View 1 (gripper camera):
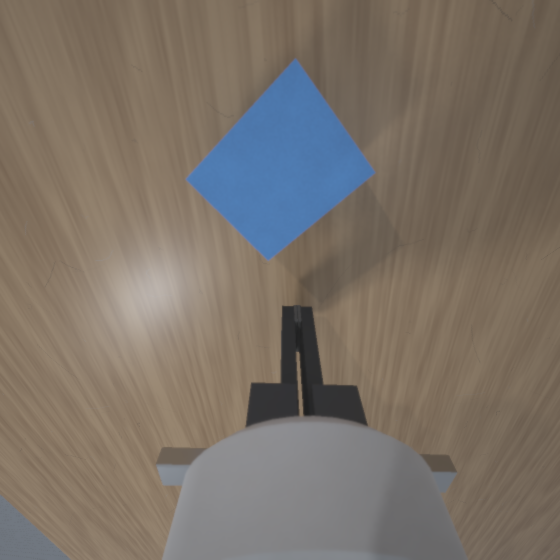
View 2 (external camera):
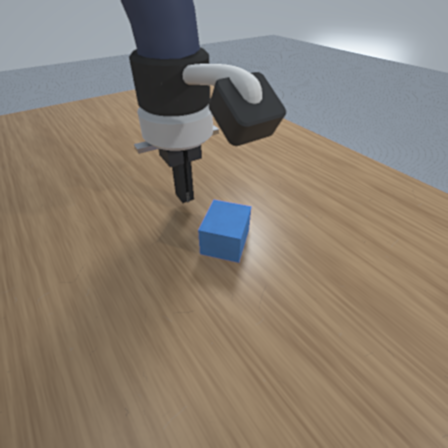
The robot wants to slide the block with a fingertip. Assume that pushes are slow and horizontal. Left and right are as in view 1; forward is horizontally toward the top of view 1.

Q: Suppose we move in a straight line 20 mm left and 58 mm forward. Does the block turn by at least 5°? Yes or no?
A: Yes

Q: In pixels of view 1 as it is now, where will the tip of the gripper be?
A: (256, 217)

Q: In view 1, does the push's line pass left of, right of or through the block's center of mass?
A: Left of it

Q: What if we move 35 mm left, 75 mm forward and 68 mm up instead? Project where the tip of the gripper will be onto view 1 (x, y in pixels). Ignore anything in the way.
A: (160, 236)

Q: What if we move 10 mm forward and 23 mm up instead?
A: (298, 333)
